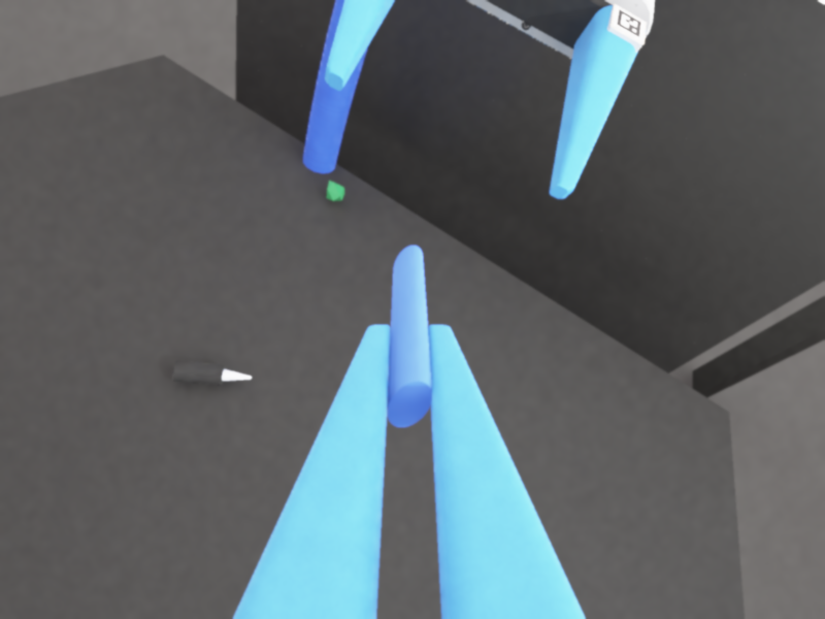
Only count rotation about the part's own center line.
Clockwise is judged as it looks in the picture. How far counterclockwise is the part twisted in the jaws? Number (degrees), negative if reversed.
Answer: -21
